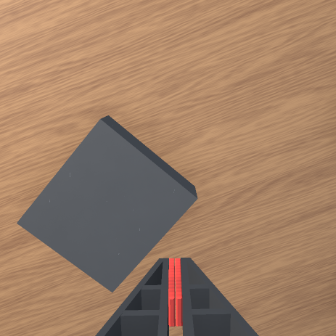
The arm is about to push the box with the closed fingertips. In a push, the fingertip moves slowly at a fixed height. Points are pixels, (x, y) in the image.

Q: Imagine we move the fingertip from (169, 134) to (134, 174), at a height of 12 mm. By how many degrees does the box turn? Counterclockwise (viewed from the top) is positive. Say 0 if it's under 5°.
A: 0
